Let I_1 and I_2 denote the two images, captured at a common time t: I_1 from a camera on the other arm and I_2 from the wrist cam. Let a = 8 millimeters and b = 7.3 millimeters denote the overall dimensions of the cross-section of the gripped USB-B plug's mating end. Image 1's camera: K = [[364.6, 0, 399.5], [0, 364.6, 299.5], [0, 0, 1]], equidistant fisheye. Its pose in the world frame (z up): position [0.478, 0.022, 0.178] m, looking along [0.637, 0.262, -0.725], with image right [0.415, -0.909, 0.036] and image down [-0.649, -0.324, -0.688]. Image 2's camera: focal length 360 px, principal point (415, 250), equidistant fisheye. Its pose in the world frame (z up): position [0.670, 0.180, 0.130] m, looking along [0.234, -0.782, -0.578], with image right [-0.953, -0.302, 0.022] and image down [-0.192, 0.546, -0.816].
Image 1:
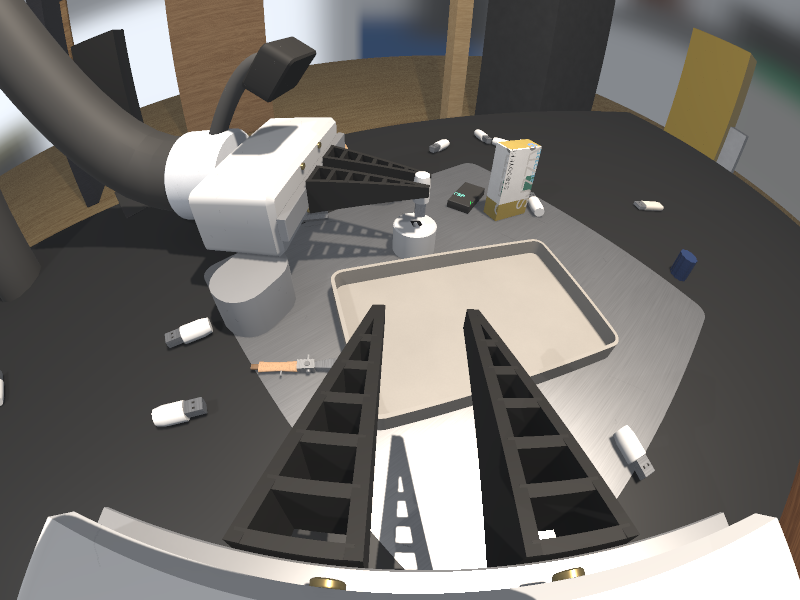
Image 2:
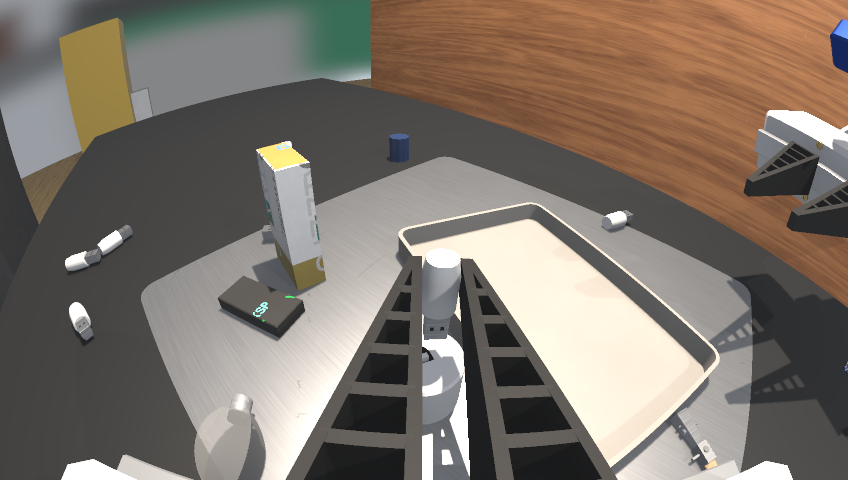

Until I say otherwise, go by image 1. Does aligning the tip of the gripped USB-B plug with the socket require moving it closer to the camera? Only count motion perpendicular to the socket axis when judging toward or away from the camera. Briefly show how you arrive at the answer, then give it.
Image 1: tip at (419, 214), socket at (416, 223)
Image 2: tip at (434, 332), socket at (420, 355)
Let g be the gap along the axis, d the offset away from image 1's camera, and s the offset to the right in image 1
s ≈ 1.7 mm
In image 1 it looks 6.7 mm out along the axis: 0.83 g + 0.56 d = 6.7
In image 2 it looks 4.5 mm across the axis (right is positive): -1.0 d - 0.09 s = 4.5
Solving: g = 11.2 mm, d = -4.7 mm
Answer: no
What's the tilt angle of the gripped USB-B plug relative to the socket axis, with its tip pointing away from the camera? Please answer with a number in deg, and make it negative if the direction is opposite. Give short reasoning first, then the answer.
If it were straight, the gripped USB-B plug would be seen about 57° from end-on
It's seen about 56° from end-on
Its tail end leans 57 - 56 = 1° closer to the camera, so its tip points farther from the camera
Answer: +1
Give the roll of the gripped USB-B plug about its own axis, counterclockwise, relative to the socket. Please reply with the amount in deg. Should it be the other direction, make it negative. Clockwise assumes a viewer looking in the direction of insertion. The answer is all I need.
-17
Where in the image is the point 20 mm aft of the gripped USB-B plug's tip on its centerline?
(421, 190)
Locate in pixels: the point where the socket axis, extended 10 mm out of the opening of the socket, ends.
(417, 212)
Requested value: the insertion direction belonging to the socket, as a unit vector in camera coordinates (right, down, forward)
[-0.04, 0.69, 0.72]
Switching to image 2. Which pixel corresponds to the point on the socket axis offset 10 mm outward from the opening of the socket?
(421, 338)
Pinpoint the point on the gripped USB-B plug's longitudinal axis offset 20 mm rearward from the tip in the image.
(439, 290)
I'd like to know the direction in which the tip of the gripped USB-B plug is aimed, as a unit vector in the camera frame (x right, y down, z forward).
[-0.05, 0.81, 0.58]
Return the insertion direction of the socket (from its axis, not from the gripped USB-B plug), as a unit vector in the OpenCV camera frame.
[-0.02, 0.82, 0.58]
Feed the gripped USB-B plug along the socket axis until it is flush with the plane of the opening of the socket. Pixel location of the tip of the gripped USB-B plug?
(432, 351)
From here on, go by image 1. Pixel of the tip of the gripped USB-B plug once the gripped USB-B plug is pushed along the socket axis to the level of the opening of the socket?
(418, 227)
